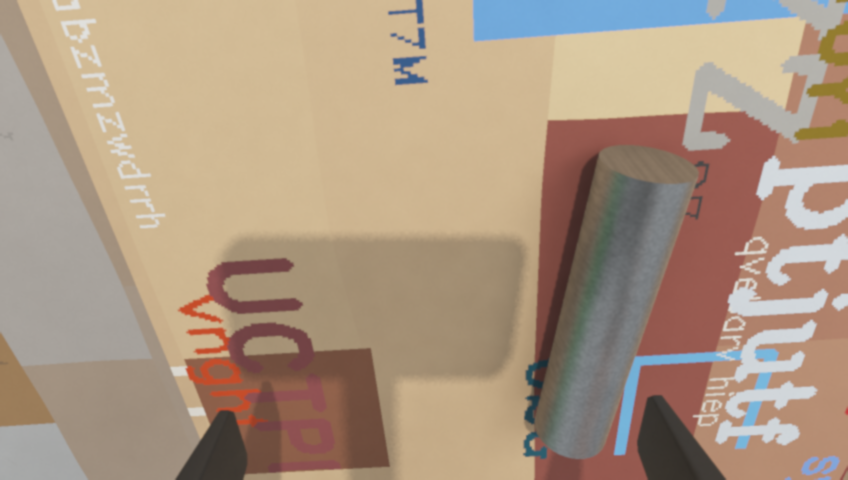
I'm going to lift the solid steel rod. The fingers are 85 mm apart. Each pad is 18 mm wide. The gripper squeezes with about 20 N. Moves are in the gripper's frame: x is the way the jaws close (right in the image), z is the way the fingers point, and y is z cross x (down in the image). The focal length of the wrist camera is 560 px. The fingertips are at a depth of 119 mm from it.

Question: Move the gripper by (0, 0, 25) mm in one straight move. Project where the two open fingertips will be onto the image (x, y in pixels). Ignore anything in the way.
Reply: (268, 351) and (607, 339)

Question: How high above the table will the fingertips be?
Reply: 10 mm

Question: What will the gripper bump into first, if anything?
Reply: The solid steel rod
